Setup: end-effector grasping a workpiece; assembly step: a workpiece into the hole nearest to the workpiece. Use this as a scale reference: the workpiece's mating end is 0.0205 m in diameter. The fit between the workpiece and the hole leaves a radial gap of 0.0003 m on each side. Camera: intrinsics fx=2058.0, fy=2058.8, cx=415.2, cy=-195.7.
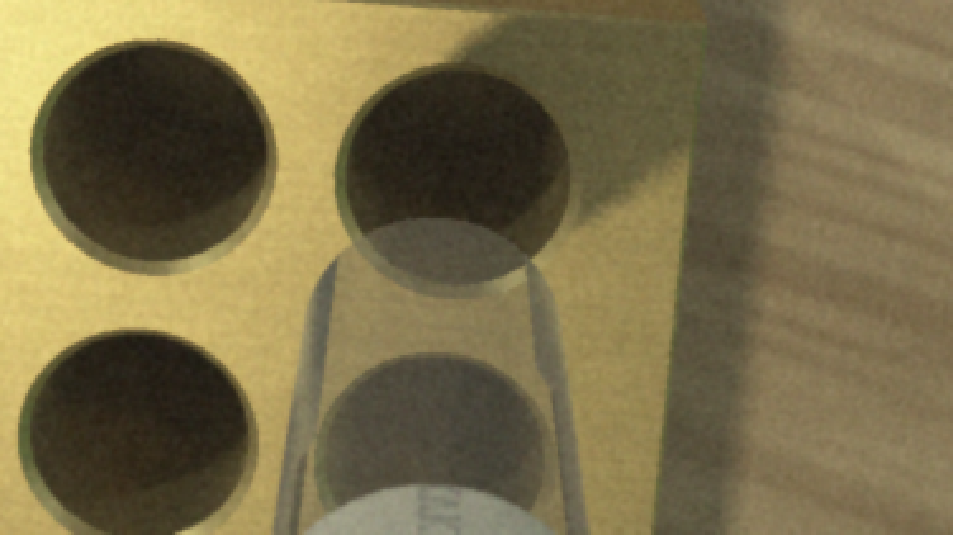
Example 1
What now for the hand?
Move the workpiece 2.0 mm to the right and 2.0 mm toward the viewer. Then slide it straight in.

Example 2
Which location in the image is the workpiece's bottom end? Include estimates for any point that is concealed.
(432, 334)

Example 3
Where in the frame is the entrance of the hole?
(458, 182)

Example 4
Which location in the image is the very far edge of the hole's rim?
(456, 289)

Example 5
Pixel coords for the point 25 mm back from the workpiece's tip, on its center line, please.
(431, 497)

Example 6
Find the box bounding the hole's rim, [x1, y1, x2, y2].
[344, 73, 571, 289]

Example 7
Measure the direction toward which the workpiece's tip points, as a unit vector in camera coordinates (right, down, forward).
[0.01, -0.18, 0.98]

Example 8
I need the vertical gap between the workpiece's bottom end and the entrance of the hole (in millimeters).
29.0 mm

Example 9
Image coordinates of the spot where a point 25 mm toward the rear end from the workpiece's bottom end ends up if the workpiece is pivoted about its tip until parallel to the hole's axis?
(427, 493)

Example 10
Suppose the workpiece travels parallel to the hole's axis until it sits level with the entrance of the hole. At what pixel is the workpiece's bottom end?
(436, 202)
